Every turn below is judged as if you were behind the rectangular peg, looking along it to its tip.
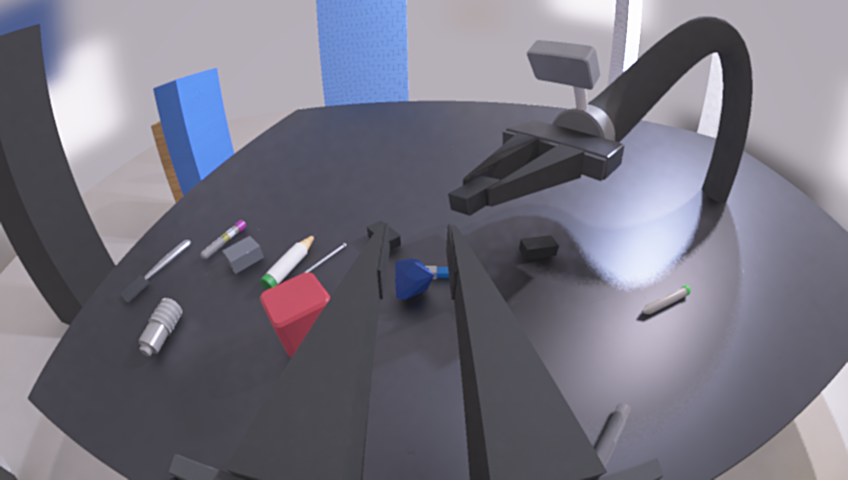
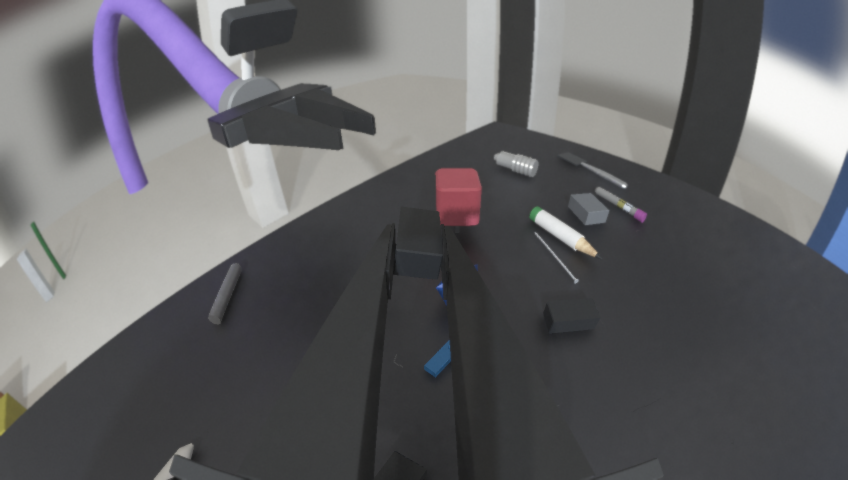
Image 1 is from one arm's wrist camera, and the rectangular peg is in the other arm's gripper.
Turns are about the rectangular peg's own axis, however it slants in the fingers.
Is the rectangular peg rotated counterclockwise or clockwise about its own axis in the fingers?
Clockwise
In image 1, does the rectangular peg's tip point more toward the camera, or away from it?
Toward
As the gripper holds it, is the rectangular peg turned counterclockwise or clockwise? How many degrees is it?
Clockwise, 7°
